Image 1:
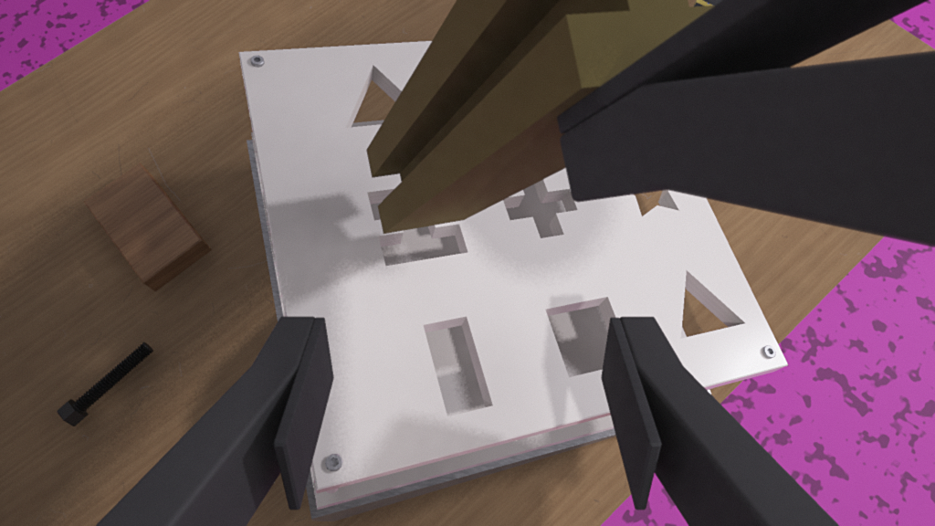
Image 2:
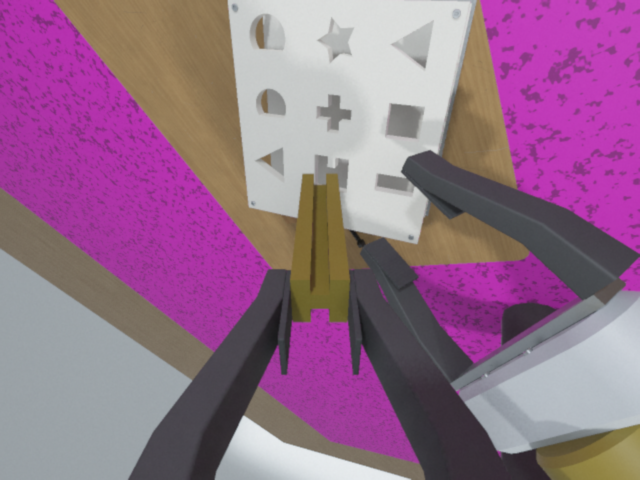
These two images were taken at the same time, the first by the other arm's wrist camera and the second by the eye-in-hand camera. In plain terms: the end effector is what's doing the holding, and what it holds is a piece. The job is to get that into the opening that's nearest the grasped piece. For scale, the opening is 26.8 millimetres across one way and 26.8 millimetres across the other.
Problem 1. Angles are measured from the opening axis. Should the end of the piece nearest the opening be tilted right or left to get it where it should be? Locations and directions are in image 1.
right
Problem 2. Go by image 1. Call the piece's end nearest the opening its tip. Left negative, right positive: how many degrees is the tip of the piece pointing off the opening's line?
-10°
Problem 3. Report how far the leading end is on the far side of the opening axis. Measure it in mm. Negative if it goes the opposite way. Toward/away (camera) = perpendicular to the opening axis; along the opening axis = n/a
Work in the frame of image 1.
-1.3
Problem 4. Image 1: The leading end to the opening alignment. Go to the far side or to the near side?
far side
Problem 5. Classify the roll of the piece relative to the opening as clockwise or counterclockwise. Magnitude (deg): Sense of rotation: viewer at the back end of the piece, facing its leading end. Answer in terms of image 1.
2 degrees counterclockwise
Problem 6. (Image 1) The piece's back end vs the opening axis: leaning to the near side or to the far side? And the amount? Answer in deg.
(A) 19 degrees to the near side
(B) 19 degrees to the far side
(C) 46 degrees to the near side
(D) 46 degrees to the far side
A
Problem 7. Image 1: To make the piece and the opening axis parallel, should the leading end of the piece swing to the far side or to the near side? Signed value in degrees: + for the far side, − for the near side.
-19
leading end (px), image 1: (416, 185)
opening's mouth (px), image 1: (417, 222)
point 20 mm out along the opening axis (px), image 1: (426, 188)
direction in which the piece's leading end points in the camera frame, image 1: [-0.31, 0.09, 0.95]
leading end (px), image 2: (319, 189)
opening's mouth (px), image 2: (330, 174)
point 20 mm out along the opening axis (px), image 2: (321, 184)
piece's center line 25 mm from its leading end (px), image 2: (319, 205)
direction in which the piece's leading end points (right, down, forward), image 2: [0.00, -0.54, 0.84]
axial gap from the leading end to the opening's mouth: 21.8 mm
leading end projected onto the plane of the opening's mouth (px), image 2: (330, 178)
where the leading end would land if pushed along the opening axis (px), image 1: (406, 222)
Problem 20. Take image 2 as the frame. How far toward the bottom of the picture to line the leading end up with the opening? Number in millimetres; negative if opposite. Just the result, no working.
-3.4
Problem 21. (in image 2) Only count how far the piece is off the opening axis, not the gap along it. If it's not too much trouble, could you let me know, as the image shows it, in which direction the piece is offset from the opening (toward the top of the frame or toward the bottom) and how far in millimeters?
Toward the bottom of the frame, 3.4 mm
